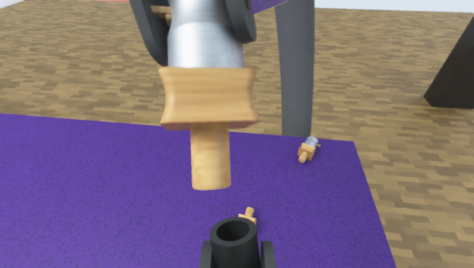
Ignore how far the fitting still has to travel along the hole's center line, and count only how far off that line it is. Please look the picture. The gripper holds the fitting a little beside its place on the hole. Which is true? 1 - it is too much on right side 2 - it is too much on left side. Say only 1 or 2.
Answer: 2

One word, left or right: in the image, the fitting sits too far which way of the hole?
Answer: left

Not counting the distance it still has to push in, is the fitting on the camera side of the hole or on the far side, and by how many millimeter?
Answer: On the camera side, 7.3 mm.

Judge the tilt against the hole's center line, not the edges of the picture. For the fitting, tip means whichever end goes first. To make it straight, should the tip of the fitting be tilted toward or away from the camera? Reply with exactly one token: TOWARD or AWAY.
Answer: AWAY

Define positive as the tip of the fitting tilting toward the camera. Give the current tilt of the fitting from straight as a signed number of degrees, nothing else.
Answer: 16

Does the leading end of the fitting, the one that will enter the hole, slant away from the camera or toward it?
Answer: toward

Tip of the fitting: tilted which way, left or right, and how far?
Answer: 6° to the left

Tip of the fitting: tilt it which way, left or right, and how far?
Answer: 6° to the right

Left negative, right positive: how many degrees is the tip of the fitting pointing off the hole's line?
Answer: -6°
